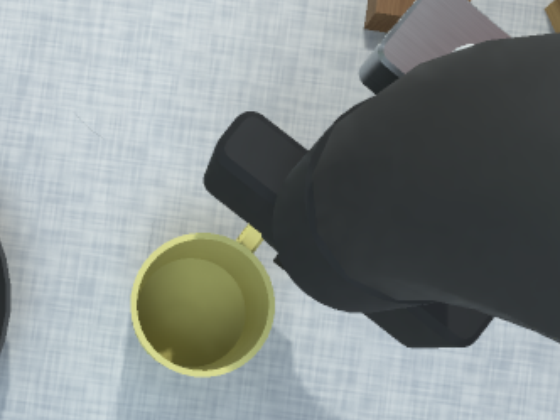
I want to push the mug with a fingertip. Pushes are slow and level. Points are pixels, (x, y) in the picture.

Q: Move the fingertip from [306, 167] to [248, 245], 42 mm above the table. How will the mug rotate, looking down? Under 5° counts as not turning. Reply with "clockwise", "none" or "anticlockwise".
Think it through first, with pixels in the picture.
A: In the picture, it goes mostly down.
The center of mass is at [200, 302].
The push's line passes through the center of mass.
Pushing down, through the center of mass, slides it with almost no turn.
Answer: none
